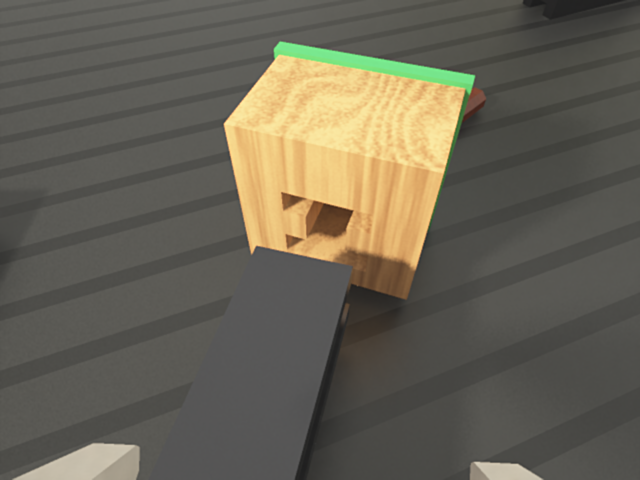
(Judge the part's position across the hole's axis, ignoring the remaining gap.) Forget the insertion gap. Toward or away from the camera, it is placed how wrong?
Too far away from the camera

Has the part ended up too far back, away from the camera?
Yes

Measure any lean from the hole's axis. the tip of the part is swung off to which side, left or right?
left

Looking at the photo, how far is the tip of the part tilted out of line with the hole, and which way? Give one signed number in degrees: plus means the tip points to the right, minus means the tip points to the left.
-4°

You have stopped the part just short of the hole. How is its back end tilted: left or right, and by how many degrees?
Right, 4°
